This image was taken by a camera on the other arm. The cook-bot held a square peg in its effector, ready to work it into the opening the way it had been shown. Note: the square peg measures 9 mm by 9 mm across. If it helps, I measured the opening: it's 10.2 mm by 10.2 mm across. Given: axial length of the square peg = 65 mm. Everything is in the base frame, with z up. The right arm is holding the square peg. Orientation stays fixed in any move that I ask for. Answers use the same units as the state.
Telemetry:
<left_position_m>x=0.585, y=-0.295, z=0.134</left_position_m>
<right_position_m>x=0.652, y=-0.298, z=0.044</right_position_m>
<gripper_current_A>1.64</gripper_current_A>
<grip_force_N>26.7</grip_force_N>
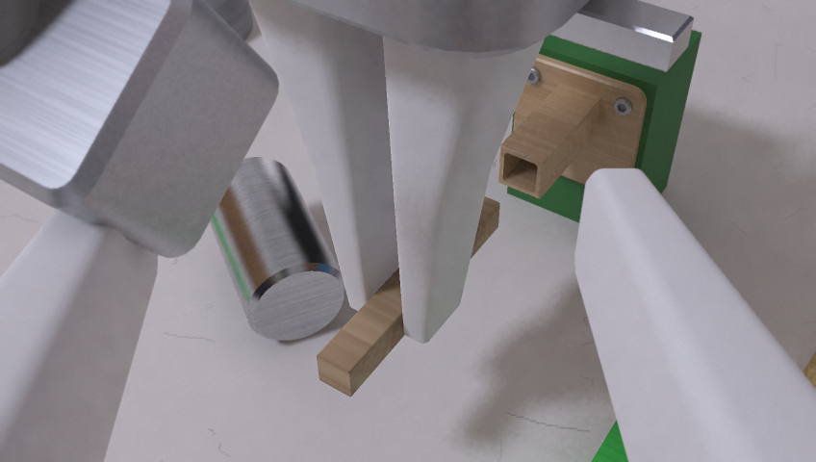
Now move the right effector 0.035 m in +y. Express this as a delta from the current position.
x=0.000, y=0.035, z=0.000

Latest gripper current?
1.64 A
